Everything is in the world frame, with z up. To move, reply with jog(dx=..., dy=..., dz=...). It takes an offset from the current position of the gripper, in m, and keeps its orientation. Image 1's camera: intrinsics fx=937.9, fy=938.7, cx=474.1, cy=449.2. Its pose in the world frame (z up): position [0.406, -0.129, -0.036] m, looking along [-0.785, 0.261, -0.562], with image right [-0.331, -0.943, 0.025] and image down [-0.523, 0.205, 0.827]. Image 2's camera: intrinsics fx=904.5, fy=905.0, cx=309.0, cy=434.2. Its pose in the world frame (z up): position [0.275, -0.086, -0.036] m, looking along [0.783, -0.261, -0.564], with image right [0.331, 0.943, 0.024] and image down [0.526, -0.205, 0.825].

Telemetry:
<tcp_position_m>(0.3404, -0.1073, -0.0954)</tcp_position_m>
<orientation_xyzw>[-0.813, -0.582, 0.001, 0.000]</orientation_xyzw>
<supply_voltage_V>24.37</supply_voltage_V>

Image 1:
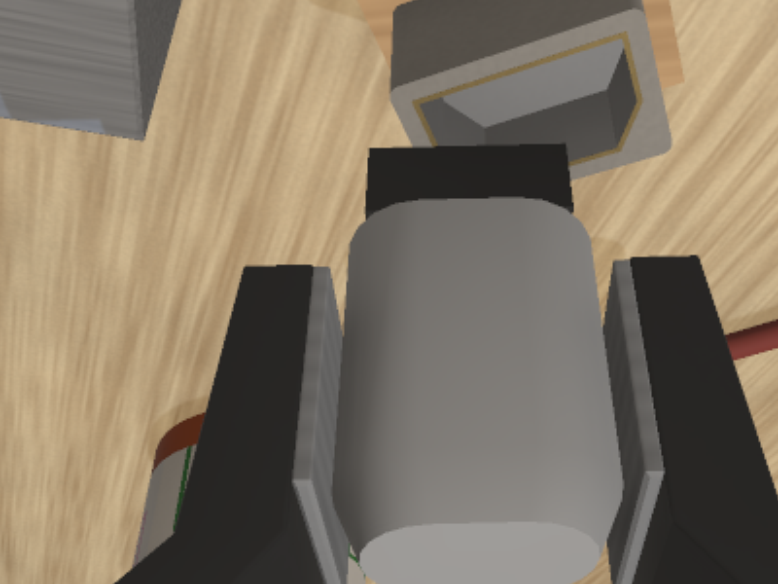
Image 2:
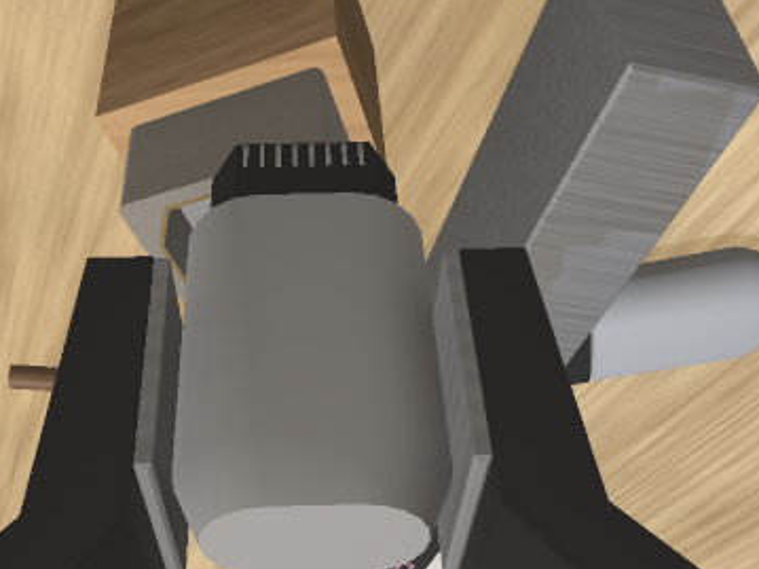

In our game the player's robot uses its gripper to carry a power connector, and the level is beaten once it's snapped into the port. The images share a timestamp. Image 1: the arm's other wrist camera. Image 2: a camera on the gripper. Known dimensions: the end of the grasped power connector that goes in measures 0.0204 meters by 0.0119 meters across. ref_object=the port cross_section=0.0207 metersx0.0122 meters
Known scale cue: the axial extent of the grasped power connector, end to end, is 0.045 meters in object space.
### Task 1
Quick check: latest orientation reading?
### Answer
[-0.813, -0.582, 0.001, 0.000]
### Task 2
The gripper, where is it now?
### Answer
(0.3404, -0.1073, -0.0954)
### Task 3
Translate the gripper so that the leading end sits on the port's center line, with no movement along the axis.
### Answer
jog(dx=0.0049, dy=-0.0091, dz=0.0000)
